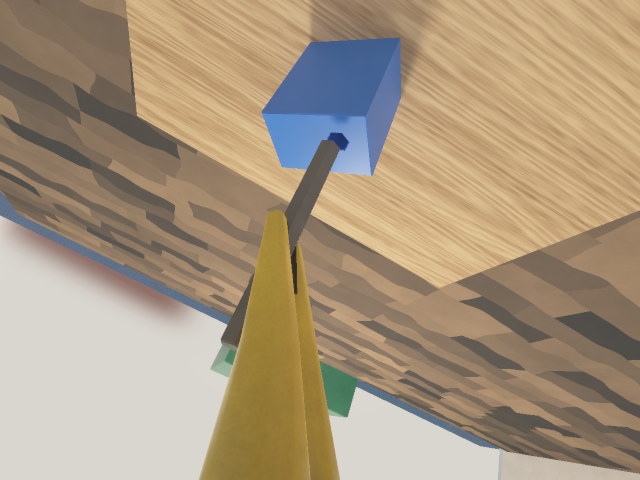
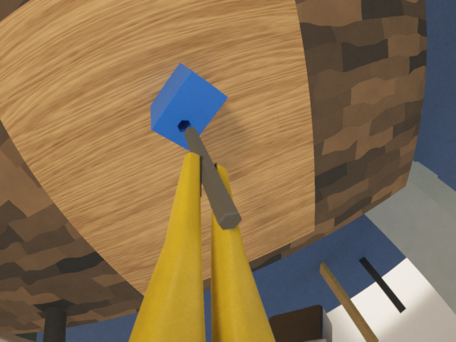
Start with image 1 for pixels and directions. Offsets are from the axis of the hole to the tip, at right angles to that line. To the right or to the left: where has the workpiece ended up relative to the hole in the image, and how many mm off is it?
To the left, 1.7 mm
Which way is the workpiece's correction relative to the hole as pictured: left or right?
Right
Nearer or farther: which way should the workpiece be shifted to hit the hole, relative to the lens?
Farther
